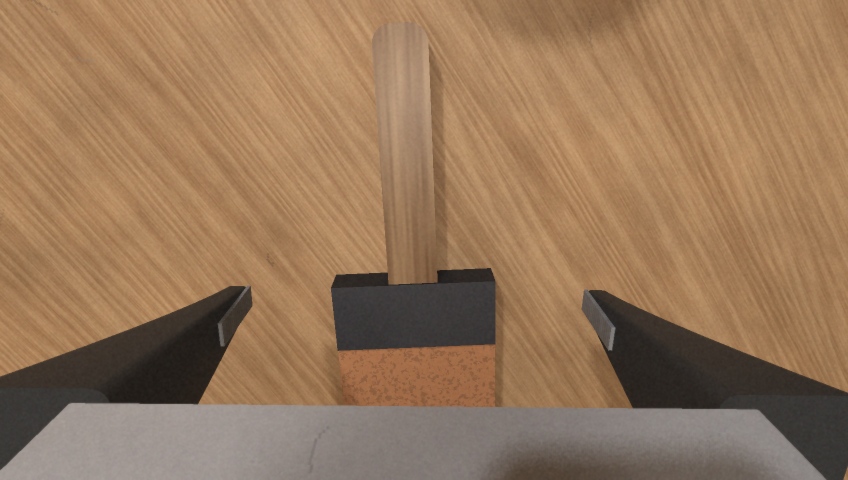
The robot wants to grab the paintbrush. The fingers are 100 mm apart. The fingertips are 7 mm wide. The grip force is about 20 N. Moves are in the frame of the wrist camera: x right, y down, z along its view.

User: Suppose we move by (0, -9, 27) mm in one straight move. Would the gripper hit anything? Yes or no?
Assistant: No

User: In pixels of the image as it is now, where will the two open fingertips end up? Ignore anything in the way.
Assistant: (276, 262) and (559, 265)
